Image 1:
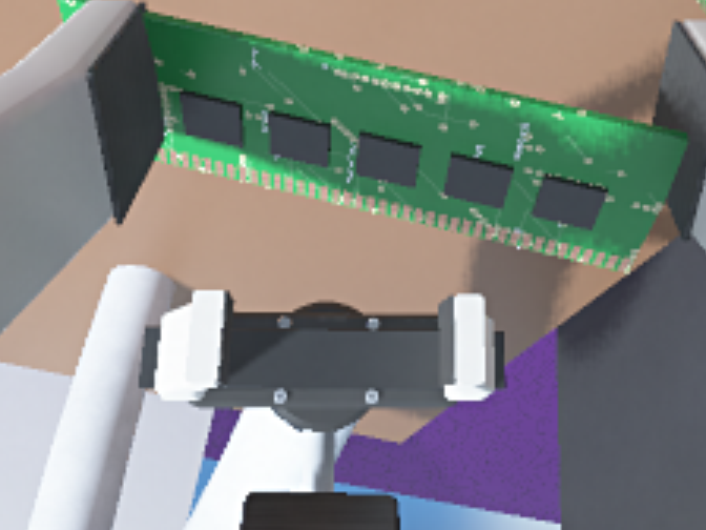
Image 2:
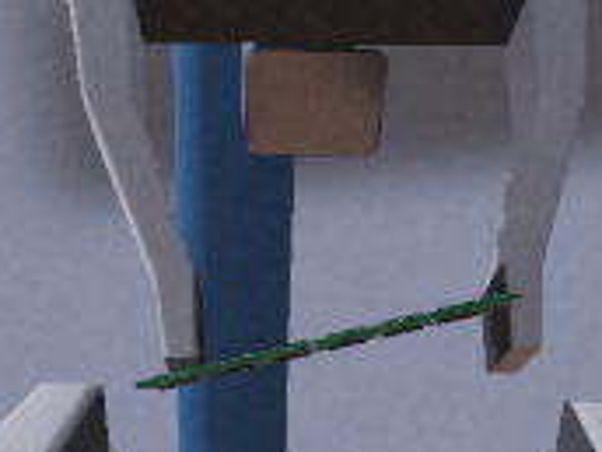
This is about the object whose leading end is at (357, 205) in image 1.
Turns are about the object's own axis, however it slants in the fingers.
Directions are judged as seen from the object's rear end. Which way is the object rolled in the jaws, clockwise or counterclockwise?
clockwise
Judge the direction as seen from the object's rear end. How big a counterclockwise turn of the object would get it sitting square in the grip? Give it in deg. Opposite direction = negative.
11
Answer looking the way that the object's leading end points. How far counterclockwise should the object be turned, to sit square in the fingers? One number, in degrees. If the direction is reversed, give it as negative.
11
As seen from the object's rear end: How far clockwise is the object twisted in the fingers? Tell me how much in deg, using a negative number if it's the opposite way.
11
